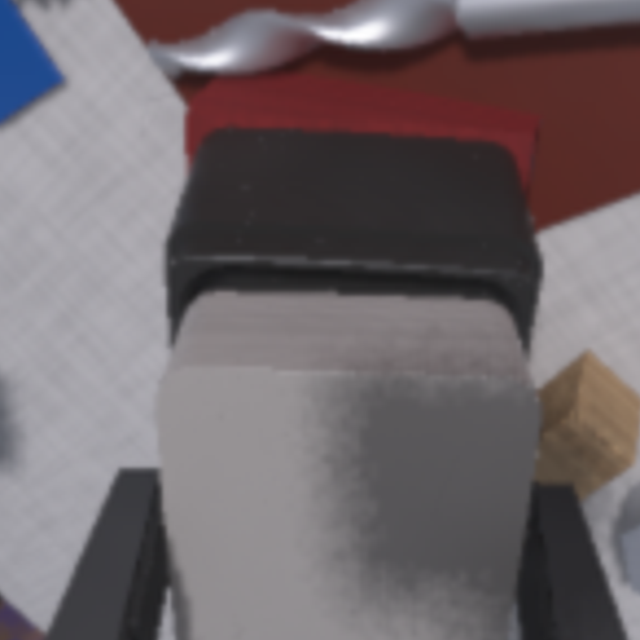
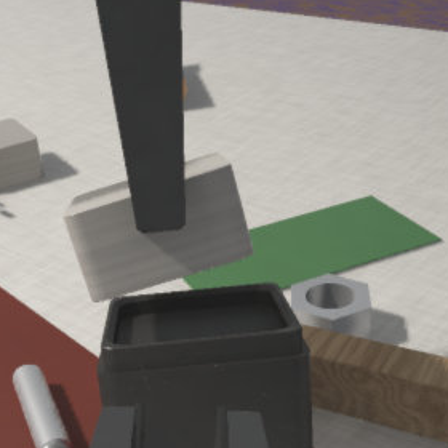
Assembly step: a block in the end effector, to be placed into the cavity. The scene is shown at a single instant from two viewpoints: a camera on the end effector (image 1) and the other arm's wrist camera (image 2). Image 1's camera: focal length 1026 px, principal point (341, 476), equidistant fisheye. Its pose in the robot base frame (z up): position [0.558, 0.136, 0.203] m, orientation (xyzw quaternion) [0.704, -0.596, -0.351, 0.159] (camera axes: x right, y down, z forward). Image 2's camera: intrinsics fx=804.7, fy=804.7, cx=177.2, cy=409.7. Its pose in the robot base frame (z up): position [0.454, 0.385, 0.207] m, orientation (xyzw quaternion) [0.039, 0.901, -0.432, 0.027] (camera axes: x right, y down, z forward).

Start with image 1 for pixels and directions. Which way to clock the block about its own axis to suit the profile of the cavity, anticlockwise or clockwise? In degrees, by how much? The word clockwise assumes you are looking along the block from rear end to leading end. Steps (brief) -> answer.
Across its leading end, its midline runs from (189, 437) to (501, 446)
Matched to the cavity, that would run from (189, 434) to (501, 449)
So it's rolled about 1° anticlockwise
Final answer: 1 deg clockwise
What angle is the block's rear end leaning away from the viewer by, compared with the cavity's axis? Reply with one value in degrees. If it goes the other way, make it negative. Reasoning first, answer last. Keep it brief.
If it were straight, the block would be seen about 41° from end-on
It's seen about 30° from end-on
Its rear end leans 41 - 30 = 11° toward the viewer, so its leading end points away from the viewer
Final answer: -11
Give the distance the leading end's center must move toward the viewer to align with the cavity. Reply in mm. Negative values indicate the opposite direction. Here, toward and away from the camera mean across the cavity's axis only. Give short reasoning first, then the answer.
Image 1: leading end at (345, 441), cavity at (345, 409)
Image 2: leading end at (170, 263), cavity at (197, 311)
Let g be the gap along the axis, d the offset away from image 1's camera, and s the offset to the right in image 1
s ≈ 0.2 mm
In image 1 it looks 4.8 mm out along the axis: 0.63 g + 0.77 d = 4.8
In image 2 it looks 15.2 mm out along the axis: 0.96 g + 0.01 d + 0.27 s = 15.2
Solving: g = 15.8 mm, d = -6.7 mm
Final answer: -6.7
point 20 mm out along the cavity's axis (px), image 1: (342, 493)
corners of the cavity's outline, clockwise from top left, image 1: (186, 273), (519, 290), (476, 524), (201, 510)
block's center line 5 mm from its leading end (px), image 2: (165, 247)
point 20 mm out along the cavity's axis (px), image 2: (191, 247)
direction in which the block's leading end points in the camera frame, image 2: [0.28, 0.89, 0.36]
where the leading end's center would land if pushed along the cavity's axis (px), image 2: (175, 313)
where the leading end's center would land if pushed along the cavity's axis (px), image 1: (348, 377)
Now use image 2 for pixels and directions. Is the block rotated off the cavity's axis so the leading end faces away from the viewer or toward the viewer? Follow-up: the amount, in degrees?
0 deg
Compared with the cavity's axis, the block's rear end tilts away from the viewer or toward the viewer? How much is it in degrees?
0 deg
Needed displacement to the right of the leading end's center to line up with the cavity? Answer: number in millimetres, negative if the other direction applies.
6.8
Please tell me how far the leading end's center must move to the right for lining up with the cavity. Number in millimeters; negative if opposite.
6.8
